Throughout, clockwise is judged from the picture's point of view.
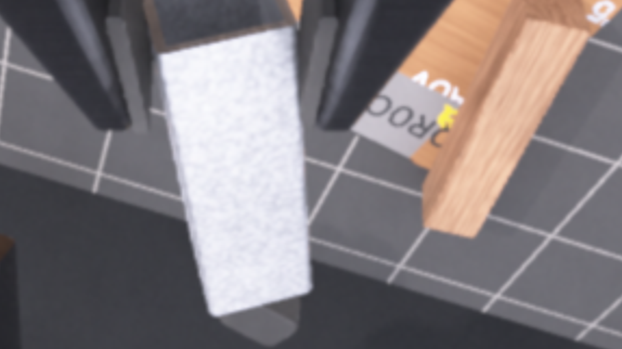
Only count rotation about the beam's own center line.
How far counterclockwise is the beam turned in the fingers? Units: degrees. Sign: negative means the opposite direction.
+13.0
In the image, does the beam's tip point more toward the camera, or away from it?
away
